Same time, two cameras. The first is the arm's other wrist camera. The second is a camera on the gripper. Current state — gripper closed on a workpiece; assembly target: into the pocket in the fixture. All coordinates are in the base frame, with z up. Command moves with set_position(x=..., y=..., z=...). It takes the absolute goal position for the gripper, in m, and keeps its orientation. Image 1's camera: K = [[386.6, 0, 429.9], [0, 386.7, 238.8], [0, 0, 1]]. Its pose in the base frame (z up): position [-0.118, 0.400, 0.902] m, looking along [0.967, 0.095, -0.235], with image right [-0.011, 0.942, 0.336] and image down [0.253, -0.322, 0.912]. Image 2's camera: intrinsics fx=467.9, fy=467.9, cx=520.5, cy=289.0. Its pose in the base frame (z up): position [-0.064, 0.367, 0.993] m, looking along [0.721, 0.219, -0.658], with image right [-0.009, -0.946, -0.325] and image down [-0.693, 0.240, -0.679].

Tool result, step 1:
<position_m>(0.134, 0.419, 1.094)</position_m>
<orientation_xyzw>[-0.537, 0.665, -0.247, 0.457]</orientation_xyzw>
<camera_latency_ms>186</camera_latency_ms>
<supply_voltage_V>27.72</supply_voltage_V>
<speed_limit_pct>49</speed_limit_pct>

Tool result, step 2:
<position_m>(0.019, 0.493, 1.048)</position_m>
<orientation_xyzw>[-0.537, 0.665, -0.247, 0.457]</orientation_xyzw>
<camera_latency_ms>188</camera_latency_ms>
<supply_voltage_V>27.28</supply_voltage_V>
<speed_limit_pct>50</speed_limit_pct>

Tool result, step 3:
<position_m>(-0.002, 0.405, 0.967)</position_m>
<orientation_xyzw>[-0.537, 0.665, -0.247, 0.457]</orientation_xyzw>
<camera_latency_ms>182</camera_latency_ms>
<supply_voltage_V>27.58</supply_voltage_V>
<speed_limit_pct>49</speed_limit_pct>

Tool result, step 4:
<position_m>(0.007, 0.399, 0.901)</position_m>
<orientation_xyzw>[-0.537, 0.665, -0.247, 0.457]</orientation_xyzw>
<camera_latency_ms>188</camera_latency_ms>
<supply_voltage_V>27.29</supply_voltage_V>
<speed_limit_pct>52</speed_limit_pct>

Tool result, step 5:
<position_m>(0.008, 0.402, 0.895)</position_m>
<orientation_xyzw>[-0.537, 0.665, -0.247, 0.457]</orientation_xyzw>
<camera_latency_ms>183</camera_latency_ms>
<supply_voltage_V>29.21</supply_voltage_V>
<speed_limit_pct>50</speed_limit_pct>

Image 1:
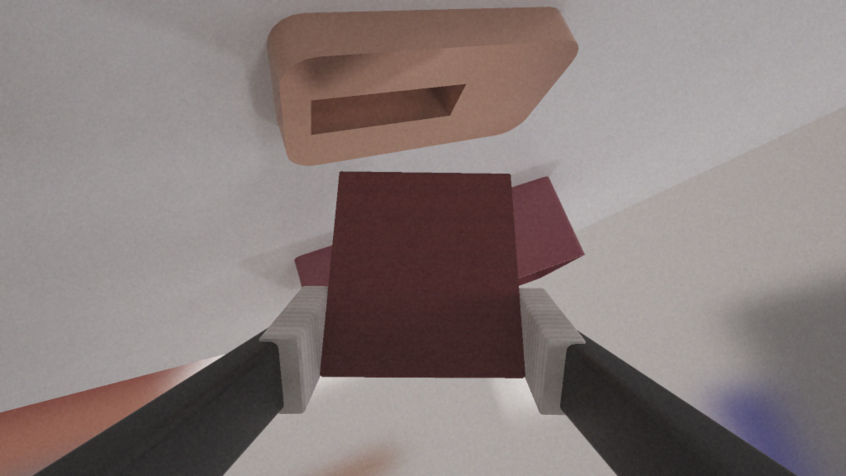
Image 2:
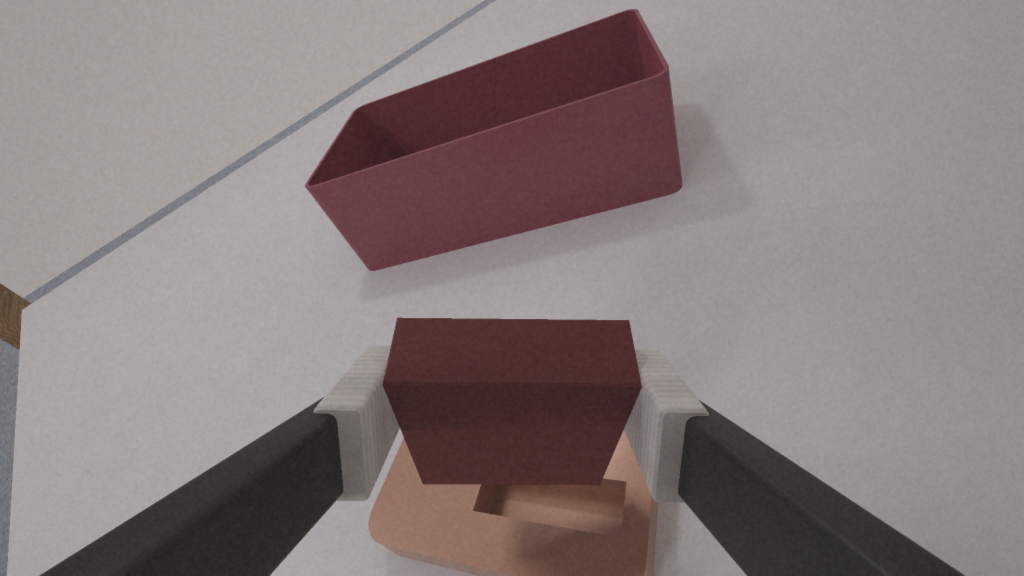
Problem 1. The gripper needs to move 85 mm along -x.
set_position(x=-0.077, y=0.402, z=0.895)
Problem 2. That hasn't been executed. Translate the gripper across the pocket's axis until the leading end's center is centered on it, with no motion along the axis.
set_position(x=0.007, y=0.399, z=0.895)
